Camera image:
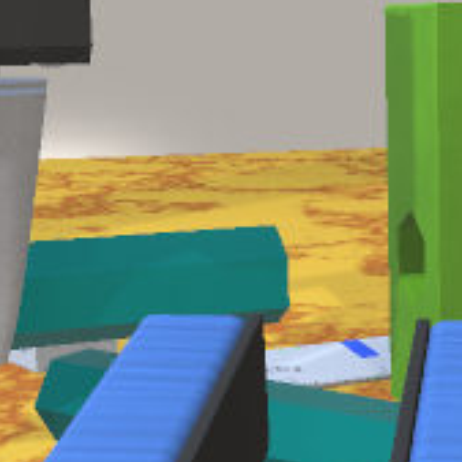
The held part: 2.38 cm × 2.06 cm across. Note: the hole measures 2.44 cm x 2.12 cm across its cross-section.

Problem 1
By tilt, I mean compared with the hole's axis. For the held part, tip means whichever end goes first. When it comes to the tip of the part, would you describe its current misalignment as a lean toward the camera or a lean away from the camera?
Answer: Away
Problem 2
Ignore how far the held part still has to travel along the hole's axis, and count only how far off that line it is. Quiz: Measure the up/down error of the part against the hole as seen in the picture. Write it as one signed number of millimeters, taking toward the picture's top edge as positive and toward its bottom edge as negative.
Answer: -1.2 mm
